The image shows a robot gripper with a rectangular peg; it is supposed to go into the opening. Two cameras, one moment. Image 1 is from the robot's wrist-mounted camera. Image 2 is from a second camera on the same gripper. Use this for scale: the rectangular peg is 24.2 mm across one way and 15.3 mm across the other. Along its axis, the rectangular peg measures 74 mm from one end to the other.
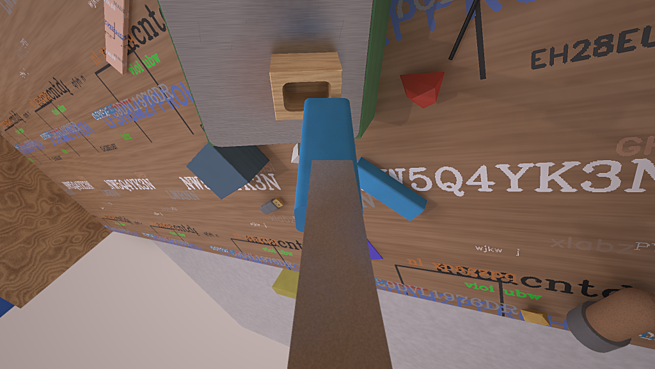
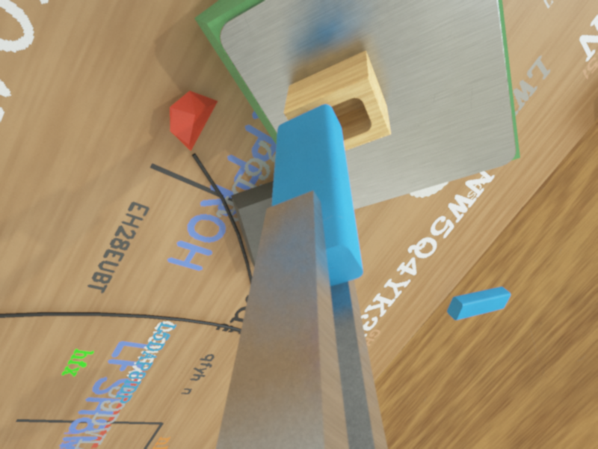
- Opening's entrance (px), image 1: [307, 97]
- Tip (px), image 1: [327, 110]
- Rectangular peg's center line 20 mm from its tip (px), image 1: [327, 132]
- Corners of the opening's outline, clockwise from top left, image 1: [281, 82], [331, 80], [331, 109], [284, 112]
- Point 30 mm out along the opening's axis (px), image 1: [310, 129]
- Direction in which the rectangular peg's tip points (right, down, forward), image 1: [0.00, -0.71, 0.71]
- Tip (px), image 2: [309, 129]
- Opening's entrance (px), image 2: [337, 124]
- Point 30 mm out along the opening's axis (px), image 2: [337, 169]
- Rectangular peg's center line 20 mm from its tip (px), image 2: [310, 157]
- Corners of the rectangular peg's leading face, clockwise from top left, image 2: [274, 126], [328, 101], [343, 132], [292, 154]
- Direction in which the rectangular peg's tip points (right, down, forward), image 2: [0.00, -0.71, 0.71]
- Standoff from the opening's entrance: 5.6 mm
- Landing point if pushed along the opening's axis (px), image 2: [310, 122]
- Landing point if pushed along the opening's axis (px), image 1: [326, 105]
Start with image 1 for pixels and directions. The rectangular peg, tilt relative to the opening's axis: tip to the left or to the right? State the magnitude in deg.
5° right
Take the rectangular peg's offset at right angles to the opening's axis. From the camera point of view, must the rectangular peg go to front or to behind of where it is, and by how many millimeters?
To front, 6.7 mm
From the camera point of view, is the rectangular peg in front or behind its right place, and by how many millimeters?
Behind, 6.7 mm
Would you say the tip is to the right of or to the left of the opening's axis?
Right
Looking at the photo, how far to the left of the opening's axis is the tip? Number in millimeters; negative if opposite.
-9.6
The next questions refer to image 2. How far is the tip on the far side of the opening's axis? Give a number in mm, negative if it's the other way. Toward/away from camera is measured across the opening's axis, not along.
-0.4
